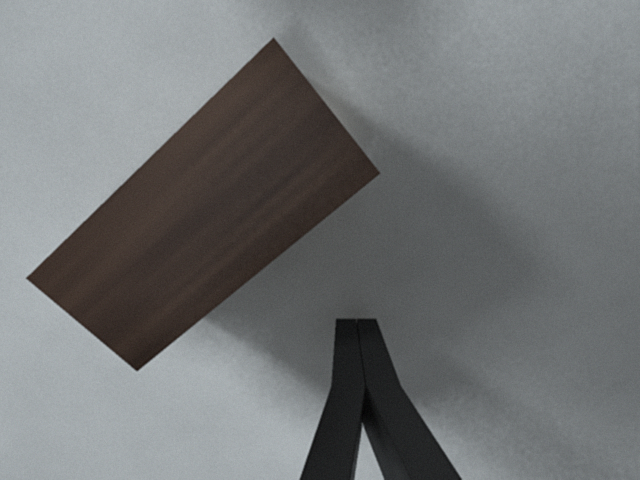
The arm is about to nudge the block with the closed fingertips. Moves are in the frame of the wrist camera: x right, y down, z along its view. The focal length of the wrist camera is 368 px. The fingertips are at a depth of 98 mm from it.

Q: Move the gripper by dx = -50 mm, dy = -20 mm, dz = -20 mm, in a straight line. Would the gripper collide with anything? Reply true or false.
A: true
